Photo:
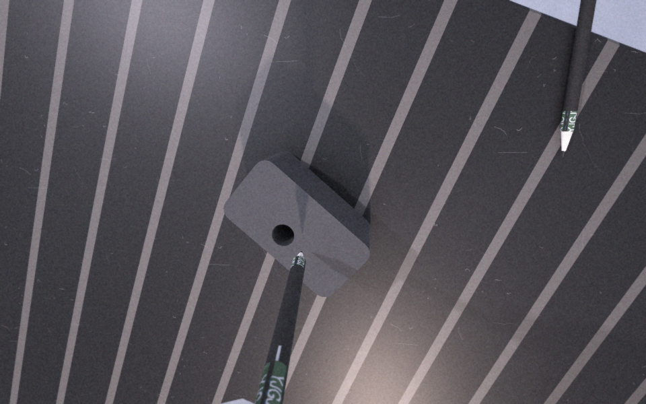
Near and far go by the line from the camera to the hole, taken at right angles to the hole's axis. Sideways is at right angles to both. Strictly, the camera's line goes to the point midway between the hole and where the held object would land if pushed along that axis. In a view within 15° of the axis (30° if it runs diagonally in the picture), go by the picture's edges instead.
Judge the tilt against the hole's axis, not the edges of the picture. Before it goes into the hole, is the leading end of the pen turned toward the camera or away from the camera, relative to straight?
away

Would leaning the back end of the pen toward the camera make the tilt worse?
Yes

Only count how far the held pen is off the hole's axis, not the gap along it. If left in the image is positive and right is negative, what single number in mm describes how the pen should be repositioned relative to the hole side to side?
+14 mm

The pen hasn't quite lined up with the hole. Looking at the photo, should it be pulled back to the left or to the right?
It should be pulled back to the left.

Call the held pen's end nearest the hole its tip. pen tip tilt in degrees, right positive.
-5

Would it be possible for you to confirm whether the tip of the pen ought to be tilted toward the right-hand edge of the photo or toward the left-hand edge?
It ought to be tilted toward the right-hand edge.

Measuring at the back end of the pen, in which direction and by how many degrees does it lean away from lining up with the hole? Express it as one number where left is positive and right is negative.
-5°
